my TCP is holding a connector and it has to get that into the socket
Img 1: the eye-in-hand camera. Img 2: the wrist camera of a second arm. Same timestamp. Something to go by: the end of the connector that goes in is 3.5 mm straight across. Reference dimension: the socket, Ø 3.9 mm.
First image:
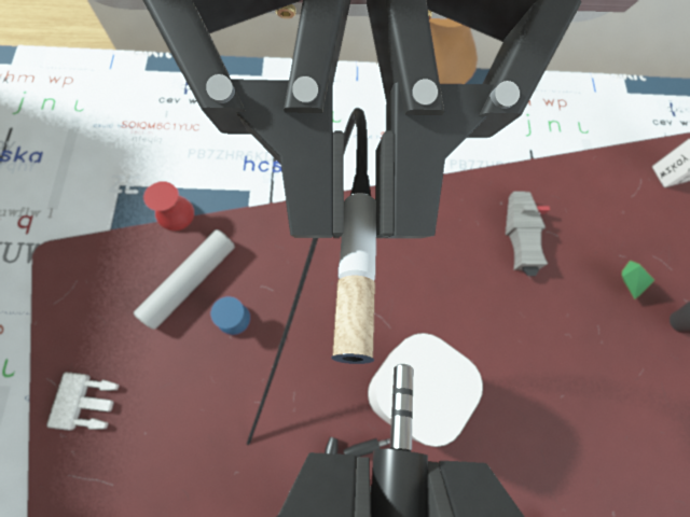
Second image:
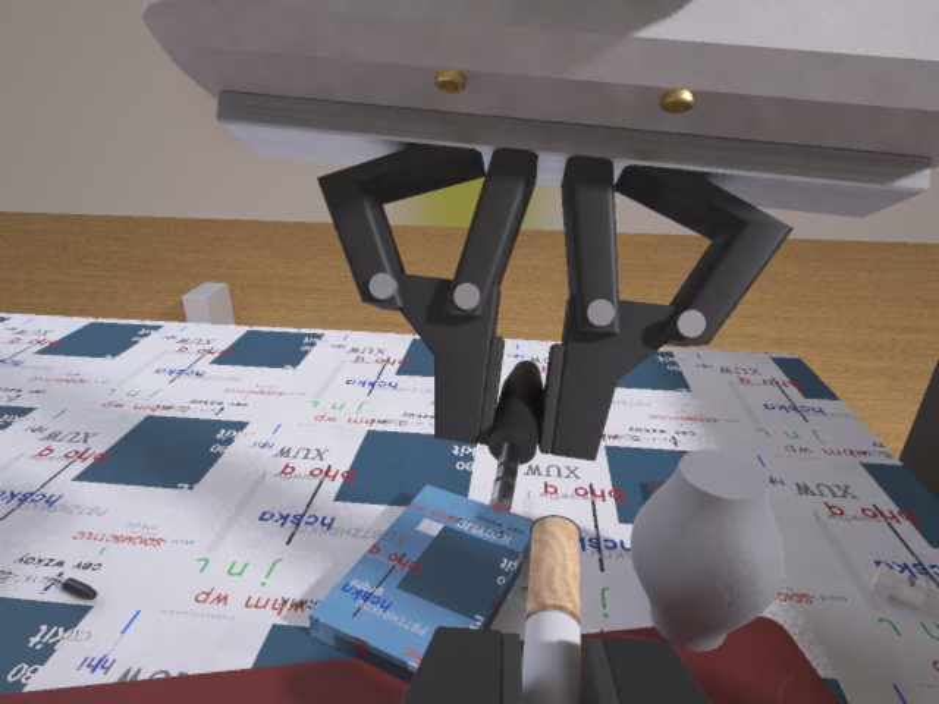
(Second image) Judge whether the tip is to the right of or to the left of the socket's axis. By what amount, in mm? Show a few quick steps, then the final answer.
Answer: Tip at (500, 508), socket at (555, 533)
Gap along the axis ≈ 1.3 mm
Pushed straight in, it lands at (499, 514)
Its miss has a component of 57.6 px to the left
Scale that way ≈ 6.54 px/mm
Offset = 57.6 / 6.54 = 8.8 mm
Answer: Left, 8.8 mm

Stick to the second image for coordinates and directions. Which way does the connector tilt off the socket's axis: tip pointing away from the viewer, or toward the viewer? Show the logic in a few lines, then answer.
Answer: Tip at (500, 508)
30 mm back along its center line: (522, 393)
If it were straight, that would be at (515, 396)
The difference has a component of 3.6 px toward the viewer
At about 4.11 px/mm, that's 3.6 / 4.11 = 0.9 mm
Its back end leans asin(0.9 / 30) = 2° that way, so its tip points away from the viewer
Answer: Away

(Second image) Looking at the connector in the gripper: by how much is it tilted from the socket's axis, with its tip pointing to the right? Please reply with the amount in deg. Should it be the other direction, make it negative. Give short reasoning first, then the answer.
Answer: Tip at (500, 508)
30 mm back along its center line: (522, 393)
If it were straight, that would be at (515, 396)
The difference has a component of 7.1 px to the right
At about 5.07 px/mm, that's 7.1 / 5.07 = 1.4 mm
Its back end leans asin(1.4 / 30) = 3° that way, so its tip points to the left
Answer: -3

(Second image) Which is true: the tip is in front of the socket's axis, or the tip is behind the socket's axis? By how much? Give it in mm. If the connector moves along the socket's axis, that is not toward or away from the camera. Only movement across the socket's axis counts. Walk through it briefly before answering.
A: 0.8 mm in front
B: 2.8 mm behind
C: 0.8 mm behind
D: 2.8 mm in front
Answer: The second image: tip at (500, 508), socket at (555, 533)
The first image: tip at (403, 365), socket at (352, 358)
Let g be the gap along the axis, d the offset away from the second image's camera, and s the offset to the right in the second image
s ≈ -8.8 mm
In the second image it looks 3.2 mm out along the axis: 0.75 g - 0.66 d - 0.04 s = 3.2
In the first image it looks 0.7 mm out along the axis: 0.97 g + 0.23 d - 0.01 s = 0.7
Solving: g = 1.3 mm, d = -2.8 mm
Answer: D
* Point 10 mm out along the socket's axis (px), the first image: (349, 417)
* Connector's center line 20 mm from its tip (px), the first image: (398, 495)
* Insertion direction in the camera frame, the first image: [0.06, -0.90, 0.43]
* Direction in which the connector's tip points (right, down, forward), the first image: [0.10, -0.88, 0.46]
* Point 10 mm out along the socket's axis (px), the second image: (556, 487)
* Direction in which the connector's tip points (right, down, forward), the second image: [-0.19, 0.55, -0.81]
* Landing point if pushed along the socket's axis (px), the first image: (403, 358)

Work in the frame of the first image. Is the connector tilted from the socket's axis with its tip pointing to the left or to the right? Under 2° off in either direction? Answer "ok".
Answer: Right

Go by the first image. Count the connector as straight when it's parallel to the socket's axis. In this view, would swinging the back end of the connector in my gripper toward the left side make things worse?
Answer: Yes
